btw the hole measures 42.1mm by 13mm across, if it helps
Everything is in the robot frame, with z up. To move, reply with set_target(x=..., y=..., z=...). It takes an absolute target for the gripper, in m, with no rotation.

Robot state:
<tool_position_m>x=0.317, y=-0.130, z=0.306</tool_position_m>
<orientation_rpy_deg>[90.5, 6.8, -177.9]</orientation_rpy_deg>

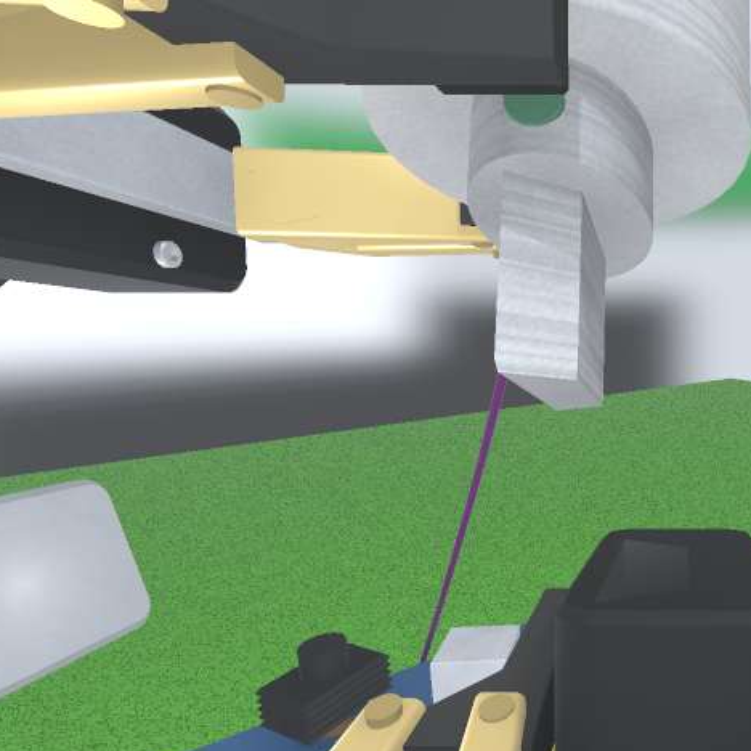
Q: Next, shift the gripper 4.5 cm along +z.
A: set_target(x=0.317, y=-0.130, z=0.351)
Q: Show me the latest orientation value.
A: [90.5, 6.8, -177.9]
